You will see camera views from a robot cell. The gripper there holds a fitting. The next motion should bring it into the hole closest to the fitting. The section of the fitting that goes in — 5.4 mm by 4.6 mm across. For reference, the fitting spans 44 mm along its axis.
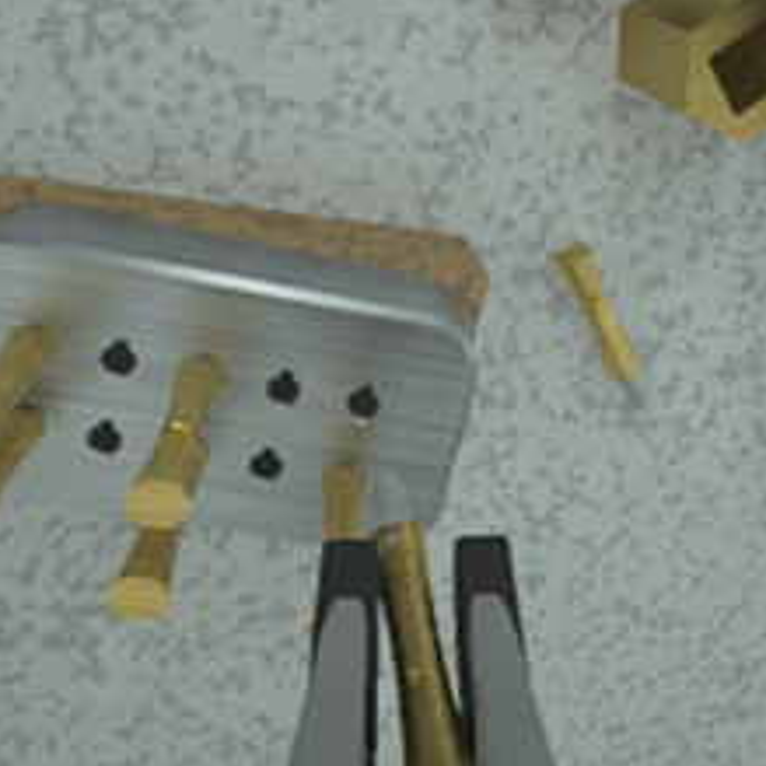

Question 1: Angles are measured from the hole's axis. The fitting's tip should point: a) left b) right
b
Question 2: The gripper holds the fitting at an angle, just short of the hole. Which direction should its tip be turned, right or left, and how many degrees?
Right, 7 degrees
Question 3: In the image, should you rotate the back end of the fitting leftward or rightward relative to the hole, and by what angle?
Leftward, 7°
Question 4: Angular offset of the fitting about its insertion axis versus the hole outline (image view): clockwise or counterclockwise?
counterclockwise
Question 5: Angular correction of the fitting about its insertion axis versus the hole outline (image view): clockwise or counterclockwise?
clockwise
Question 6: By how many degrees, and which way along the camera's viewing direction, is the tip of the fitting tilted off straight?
9° toward the camera
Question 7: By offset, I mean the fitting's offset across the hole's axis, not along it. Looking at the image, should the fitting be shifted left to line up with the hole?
Yes
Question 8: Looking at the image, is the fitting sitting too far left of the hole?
No
